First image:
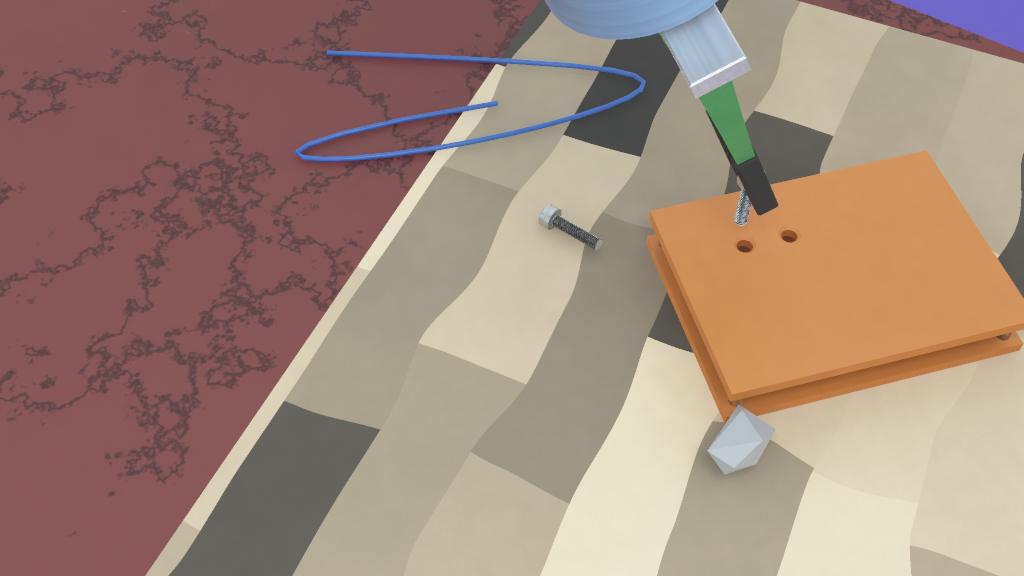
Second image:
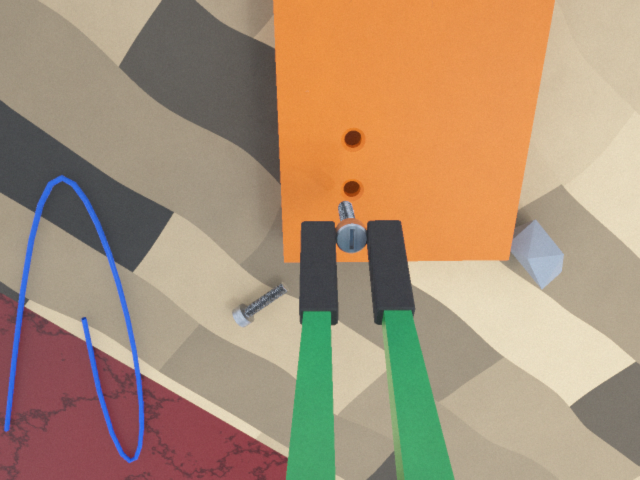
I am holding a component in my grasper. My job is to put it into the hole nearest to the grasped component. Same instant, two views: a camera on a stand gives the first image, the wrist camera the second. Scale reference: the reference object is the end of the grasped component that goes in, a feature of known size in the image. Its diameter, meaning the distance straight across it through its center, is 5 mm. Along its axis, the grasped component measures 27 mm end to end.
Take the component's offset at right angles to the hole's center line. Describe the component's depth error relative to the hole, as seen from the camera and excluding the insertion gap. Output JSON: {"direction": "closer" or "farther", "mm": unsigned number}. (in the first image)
{"direction": "farther", "mm": 1.5}
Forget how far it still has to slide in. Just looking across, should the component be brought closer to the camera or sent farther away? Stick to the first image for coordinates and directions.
closer
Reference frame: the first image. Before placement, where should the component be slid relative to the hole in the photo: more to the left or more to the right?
It should be slid more to the right.
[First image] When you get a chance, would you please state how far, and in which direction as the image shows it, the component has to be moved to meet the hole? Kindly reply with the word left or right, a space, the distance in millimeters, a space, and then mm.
right 3.6 mm
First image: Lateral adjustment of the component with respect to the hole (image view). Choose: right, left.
Right
